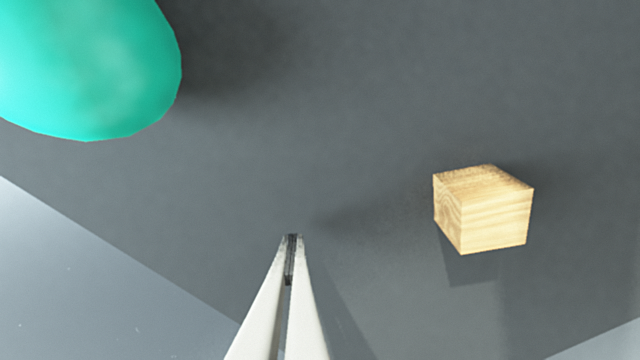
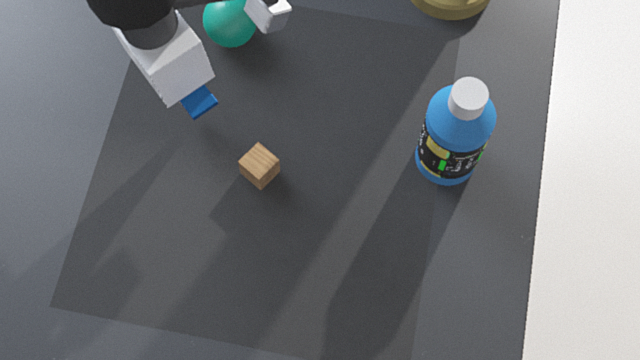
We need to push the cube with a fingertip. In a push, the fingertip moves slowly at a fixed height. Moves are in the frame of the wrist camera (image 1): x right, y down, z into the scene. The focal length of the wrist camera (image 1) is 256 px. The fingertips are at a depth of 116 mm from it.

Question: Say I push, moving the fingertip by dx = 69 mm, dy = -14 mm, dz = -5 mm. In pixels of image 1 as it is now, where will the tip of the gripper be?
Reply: [451, 209]

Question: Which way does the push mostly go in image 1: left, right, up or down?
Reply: right

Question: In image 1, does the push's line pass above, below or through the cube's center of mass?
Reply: Through it

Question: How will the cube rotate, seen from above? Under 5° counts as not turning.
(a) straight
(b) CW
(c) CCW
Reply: a

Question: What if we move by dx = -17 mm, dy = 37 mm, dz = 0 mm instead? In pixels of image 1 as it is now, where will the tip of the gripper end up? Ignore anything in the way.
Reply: [255, 320]

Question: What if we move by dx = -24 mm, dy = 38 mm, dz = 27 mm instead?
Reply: [255, 295]

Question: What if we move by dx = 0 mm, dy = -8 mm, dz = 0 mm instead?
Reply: [293, 220]

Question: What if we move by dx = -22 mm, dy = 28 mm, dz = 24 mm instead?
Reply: [257, 279]
